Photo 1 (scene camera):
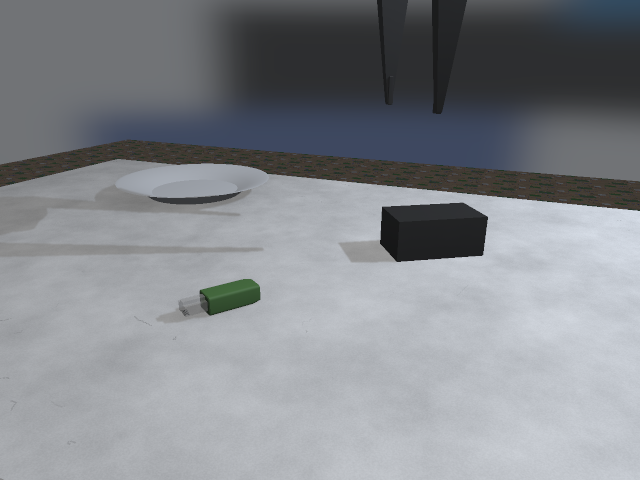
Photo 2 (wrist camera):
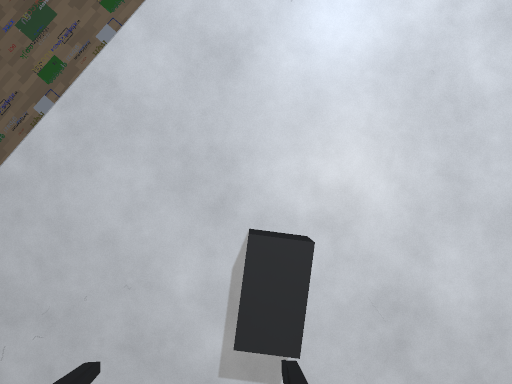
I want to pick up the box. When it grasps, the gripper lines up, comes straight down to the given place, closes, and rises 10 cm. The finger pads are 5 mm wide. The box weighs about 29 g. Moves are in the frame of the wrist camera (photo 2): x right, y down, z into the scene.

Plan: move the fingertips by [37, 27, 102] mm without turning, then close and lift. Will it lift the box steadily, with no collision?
Yes

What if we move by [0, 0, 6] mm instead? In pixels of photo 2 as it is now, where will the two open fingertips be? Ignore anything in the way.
[106, 360] and [280, 358]

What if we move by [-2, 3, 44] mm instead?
[131, 333] and [271, 332]

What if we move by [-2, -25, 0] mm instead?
[96, 308] and [276, 306]
